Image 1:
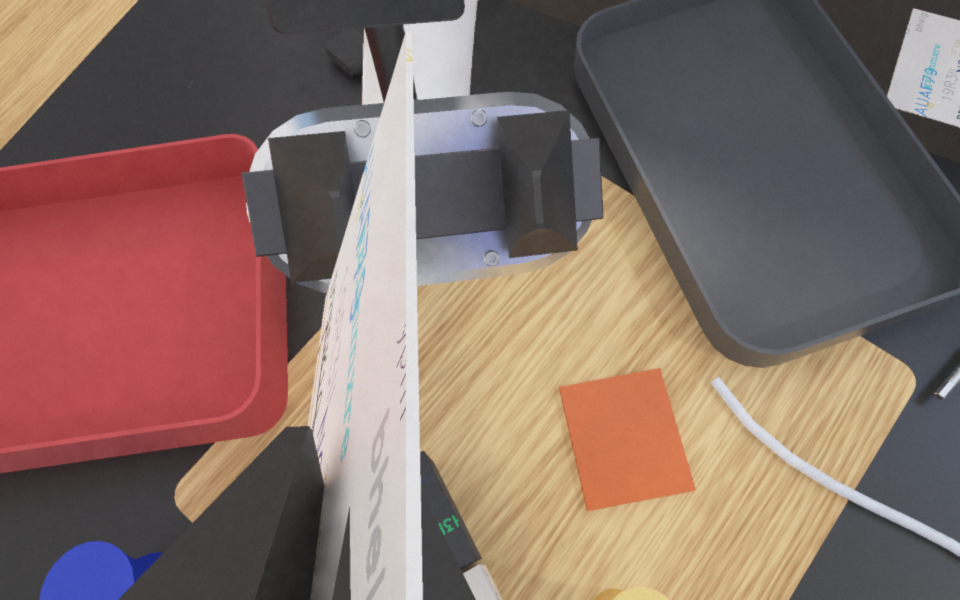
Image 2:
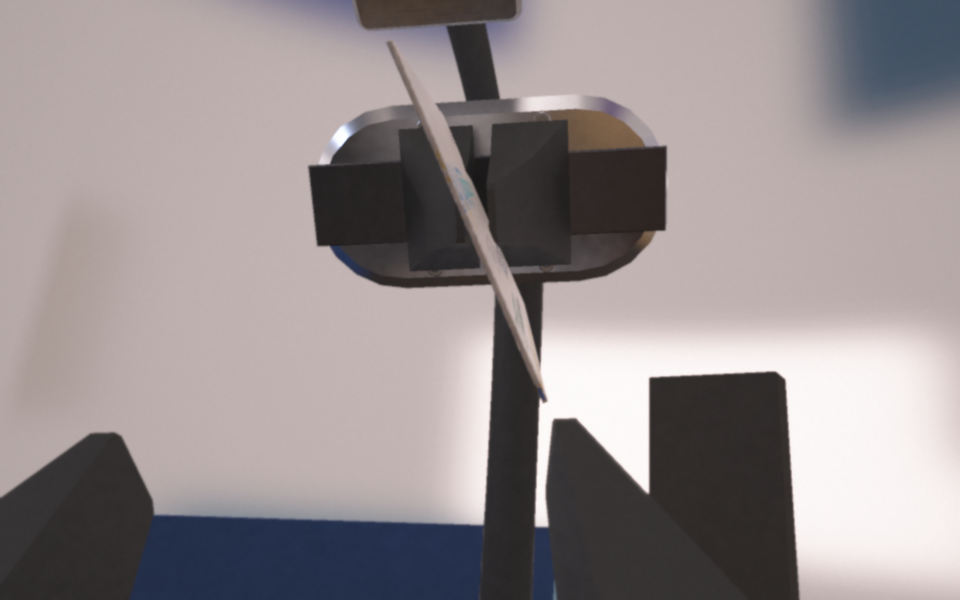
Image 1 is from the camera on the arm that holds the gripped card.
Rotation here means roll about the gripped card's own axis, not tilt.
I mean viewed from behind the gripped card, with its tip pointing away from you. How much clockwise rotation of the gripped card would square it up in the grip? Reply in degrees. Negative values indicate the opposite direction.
-21
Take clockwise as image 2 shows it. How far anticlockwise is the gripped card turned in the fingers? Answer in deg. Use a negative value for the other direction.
21
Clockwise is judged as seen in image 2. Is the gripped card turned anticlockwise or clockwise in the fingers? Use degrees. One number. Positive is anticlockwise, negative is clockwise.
21
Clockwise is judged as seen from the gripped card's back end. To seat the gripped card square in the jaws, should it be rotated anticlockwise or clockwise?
Anticlockwise
